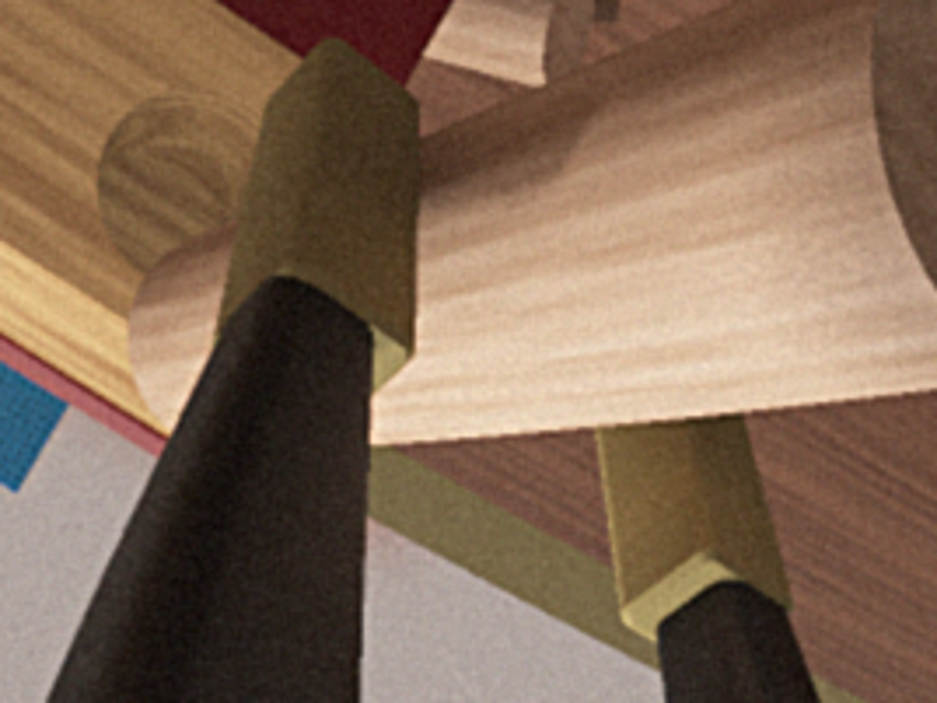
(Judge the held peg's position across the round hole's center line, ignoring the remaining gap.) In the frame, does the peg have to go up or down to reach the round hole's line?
It has to go up in the frame.

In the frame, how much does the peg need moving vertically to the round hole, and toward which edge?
18.2 mm, toward the top edge

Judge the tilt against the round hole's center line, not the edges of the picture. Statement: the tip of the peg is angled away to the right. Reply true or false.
false
